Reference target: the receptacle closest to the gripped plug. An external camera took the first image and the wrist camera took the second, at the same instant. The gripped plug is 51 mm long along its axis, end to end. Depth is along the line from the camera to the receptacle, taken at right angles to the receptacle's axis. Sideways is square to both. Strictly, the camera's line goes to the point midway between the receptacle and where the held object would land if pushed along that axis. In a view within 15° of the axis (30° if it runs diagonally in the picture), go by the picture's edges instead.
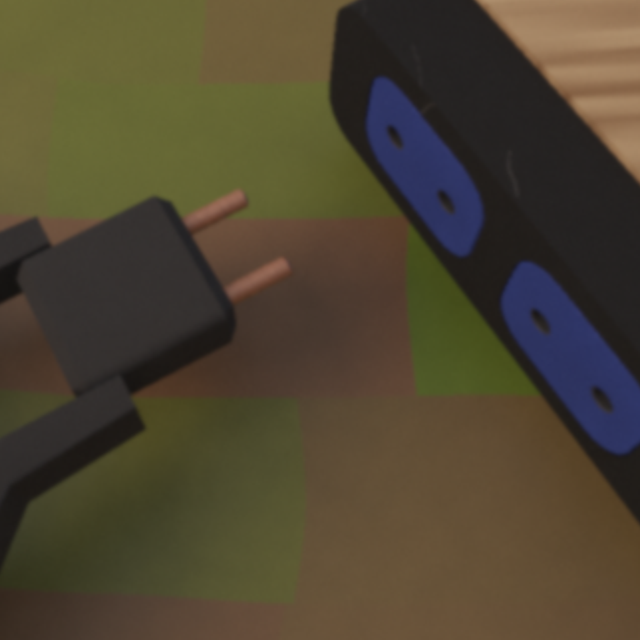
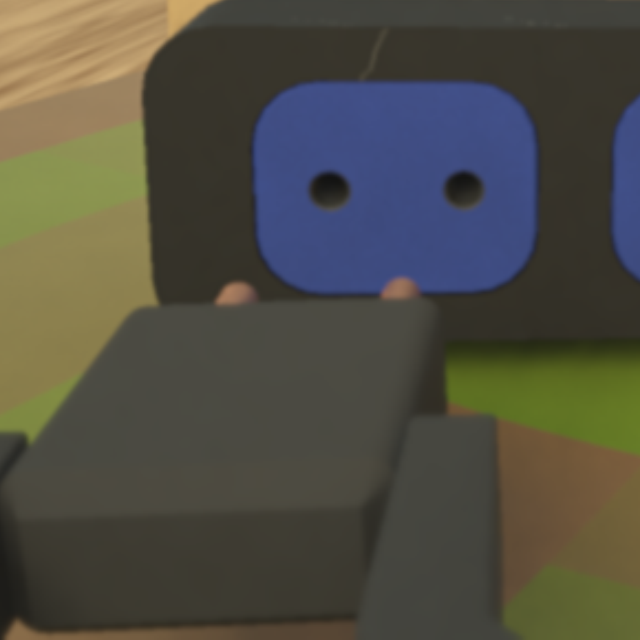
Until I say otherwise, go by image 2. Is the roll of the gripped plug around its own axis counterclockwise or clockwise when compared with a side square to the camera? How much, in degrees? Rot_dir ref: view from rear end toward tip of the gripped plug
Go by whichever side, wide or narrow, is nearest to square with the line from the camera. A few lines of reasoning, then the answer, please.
Across its tip, its midline runs from (222, 299) to (420, 292)
Square to the camera, that would run from (229, 257) to (412, 333)
So it's rolled about 27° counterclockwise
Answer: counterclockwise, 27 degrees

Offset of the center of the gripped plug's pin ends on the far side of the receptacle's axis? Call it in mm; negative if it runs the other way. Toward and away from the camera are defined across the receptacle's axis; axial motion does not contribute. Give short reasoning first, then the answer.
Image 2: tip at (322, 295), receptacle at (397, 190)
Image 1: tip at (266, 230), receptacle at (420, 169)
Let g be the gap along the axis, d the offset away from image 2's camera, and s the offset to the right in image 2
s ≈ -4.4 mm
In image 2 it looks 14.2 mm out along the axis: 0.35 g + 0.94 d + 0.03 s = 14.2
In image 1 it looks 34.0 mm out along the axis: 0.92 g + 0.38 d - 0.01 s = 34.0
Solving: g = 36.2 mm, d = 1.8 mm
Answer: 1.8

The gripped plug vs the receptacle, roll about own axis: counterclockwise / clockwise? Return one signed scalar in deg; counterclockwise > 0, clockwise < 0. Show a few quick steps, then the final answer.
Across its tip, its midline runs from (222, 299) to (420, 292)
Matched to the receptacle, that would run from (222, 295) to (420, 296)
So it's rolled about 2° counterclockwise
Answer: 2

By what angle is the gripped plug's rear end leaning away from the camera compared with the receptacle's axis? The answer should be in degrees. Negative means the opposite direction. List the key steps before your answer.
If it were straight, the gripped plug would be seen about 25° from end-on
It's seen about 28° from end-on
Its rear end leans 28 - 25 = 3° farther from the camera, so its tip points closer to the camera
Answer: 3

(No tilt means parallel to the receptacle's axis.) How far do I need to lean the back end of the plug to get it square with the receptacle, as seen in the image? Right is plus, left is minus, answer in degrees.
2°

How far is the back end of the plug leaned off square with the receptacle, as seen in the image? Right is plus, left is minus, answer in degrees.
-2°

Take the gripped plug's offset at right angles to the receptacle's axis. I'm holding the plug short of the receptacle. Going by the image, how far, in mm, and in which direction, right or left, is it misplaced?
4.4 mm, left

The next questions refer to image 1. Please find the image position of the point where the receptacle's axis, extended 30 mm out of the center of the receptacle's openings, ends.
(302, 233)

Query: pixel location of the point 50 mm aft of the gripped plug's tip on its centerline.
(54, 339)

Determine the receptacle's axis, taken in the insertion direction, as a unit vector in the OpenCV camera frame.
[0.86, -0.47, 0.18]

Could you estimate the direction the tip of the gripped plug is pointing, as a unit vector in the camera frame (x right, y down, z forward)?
[0.88, -0.45, 0.14]

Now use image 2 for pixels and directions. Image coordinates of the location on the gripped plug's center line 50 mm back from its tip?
(200, 557)

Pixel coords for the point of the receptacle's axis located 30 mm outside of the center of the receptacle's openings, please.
(369, 273)

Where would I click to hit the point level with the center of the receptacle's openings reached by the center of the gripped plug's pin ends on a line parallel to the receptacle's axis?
(363, 191)

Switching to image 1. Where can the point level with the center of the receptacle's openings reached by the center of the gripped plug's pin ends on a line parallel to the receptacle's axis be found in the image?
(407, 153)
